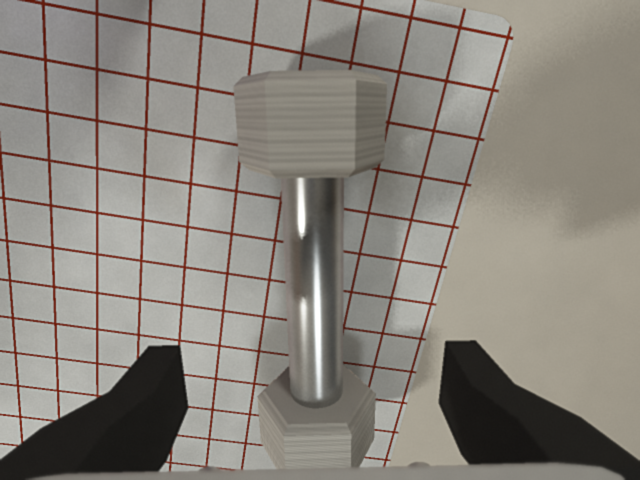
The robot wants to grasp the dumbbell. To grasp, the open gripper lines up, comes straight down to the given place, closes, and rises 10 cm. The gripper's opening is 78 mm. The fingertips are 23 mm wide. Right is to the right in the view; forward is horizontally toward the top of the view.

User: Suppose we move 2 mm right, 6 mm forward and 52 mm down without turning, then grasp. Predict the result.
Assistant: It's held firmly, and lifts cleanly.
